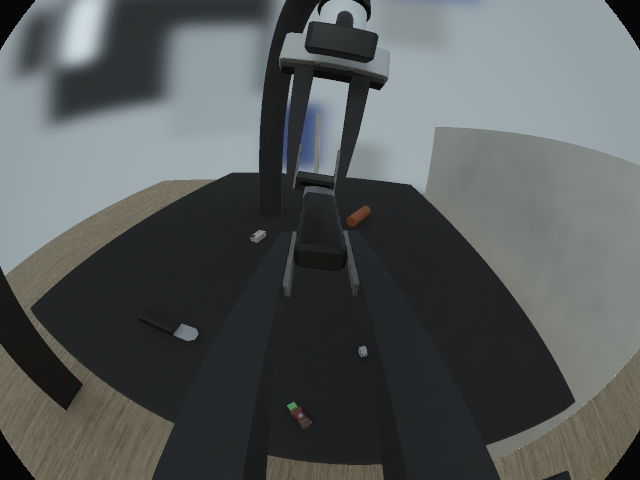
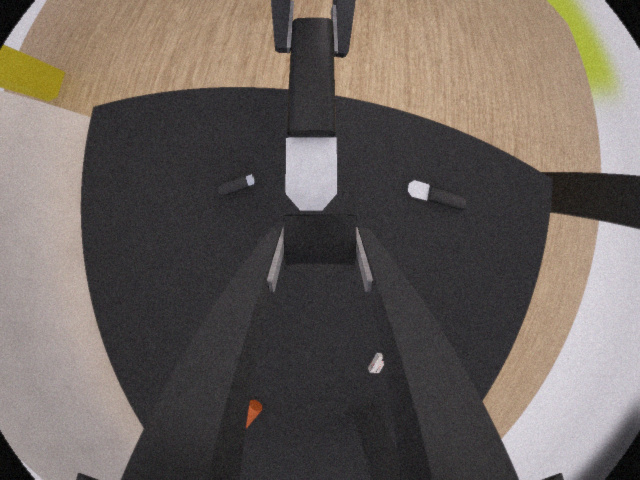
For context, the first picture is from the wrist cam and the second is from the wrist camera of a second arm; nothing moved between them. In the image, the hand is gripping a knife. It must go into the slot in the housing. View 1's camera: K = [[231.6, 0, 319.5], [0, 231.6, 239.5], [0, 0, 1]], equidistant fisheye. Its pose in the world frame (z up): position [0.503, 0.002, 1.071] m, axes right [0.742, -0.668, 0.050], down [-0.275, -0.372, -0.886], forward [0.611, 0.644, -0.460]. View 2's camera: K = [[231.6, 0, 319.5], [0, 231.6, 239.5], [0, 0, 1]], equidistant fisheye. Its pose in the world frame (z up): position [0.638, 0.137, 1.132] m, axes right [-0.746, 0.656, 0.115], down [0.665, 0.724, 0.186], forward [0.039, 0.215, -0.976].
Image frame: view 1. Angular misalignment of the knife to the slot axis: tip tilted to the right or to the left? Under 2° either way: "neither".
neither
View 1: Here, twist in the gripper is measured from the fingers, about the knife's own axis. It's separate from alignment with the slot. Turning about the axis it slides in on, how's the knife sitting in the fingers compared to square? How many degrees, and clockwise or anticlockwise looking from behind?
9 degrees clockwise
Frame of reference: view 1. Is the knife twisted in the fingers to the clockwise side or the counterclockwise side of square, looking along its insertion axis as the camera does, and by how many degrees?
the clockwise side, 9 degrees
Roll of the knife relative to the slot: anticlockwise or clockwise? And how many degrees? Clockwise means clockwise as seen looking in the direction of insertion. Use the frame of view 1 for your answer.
anticlockwise, 1°
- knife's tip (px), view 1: (319, 187)
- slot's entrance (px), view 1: (314, 185)
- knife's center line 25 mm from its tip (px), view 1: (319, 195)
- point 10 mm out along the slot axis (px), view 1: (314, 189)
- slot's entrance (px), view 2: (320, 215)
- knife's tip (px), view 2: (311, 210)
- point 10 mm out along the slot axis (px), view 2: (320, 194)
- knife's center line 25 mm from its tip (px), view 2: (311, 158)
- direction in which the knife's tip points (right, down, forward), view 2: [0.00, 0.99, 0.16]
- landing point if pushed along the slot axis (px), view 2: (311, 215)
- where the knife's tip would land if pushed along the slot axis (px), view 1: (319, 186)
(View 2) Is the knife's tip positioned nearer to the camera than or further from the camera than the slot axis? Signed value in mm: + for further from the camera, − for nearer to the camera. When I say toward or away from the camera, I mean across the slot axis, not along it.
-0.2
